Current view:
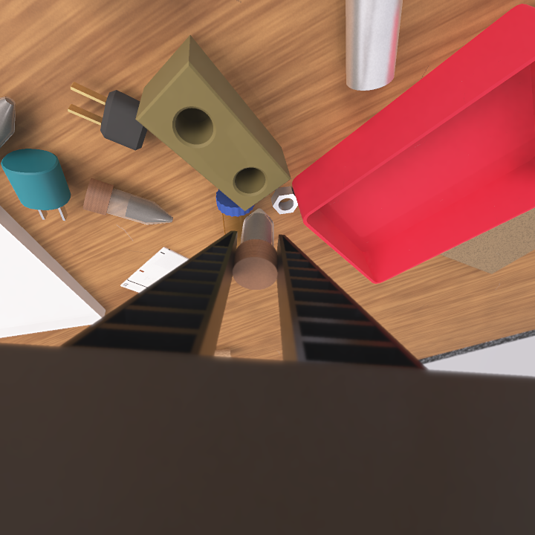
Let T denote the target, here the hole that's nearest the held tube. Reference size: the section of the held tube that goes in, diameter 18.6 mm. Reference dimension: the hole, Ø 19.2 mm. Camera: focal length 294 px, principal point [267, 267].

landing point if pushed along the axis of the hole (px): [257, 200]
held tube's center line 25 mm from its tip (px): [257, 234]
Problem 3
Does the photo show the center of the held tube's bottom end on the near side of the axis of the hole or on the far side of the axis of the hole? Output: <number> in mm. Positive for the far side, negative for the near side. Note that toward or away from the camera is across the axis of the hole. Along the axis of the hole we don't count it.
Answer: 15.4
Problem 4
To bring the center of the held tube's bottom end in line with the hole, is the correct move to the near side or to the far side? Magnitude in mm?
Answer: 15.4 mm to the near side
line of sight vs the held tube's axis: 31 degrees
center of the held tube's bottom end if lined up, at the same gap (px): [252, 193]
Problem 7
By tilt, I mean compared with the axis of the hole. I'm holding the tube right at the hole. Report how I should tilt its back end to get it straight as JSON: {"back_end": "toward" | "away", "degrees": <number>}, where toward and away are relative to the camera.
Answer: {"back_end": "away", "degrees": 12}
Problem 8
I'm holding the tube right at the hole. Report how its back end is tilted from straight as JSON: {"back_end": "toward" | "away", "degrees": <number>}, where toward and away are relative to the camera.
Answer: {"back_end": "toward", "degrees": 12}
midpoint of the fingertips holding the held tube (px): [256, 248]
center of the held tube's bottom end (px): [259, 211]
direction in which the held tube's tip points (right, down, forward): [0.02, -0.67, 0.74]
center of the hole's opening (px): [250, 182]
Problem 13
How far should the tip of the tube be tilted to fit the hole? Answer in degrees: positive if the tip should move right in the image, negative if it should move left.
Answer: -8°
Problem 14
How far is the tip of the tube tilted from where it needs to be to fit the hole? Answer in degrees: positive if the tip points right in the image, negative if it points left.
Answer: +8°
